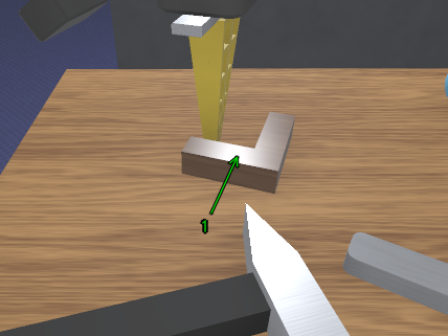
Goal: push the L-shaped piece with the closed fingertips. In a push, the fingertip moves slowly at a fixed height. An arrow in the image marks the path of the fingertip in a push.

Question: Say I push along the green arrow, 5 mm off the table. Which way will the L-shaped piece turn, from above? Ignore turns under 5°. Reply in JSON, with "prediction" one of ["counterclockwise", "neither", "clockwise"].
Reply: {"prediction": "clockwise"}

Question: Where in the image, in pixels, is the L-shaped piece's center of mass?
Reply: (251, 153)
